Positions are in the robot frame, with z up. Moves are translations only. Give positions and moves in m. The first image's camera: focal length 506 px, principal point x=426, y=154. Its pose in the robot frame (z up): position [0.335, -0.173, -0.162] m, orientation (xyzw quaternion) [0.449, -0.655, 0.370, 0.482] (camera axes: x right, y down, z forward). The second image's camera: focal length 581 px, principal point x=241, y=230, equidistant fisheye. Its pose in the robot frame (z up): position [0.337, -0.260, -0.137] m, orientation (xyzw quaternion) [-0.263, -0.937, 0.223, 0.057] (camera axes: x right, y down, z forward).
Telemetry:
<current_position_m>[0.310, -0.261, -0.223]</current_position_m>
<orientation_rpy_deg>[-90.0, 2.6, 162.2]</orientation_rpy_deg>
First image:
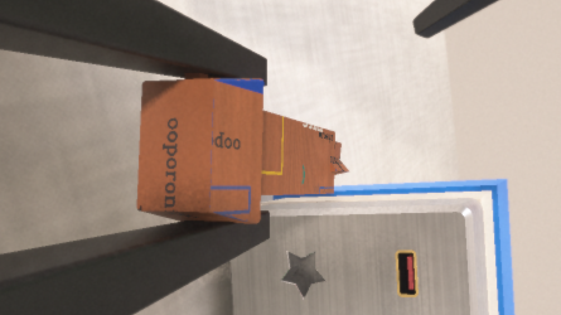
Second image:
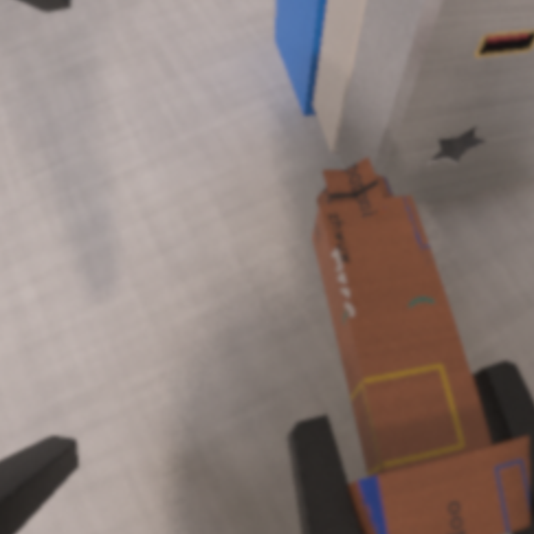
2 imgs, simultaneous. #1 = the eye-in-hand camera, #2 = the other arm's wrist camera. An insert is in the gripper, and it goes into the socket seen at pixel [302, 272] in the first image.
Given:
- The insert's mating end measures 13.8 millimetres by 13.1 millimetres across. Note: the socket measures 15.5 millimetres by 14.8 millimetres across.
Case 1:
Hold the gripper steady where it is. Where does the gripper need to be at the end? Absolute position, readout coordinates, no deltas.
[0.310, -0.261, -0.223]

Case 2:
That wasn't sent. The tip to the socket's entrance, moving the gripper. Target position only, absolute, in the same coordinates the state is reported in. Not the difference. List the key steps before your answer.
Now at [0.310, -0.261, -0.223]
Move by [-0.036, -0.001, -0.017]
x: 0.310 - 0.036 = 0.274
y: -0.261 - 0.001 = -0.262
z: -0.223 - 0.017 = -0.240
=> [0.274, -0.262, -0.240]
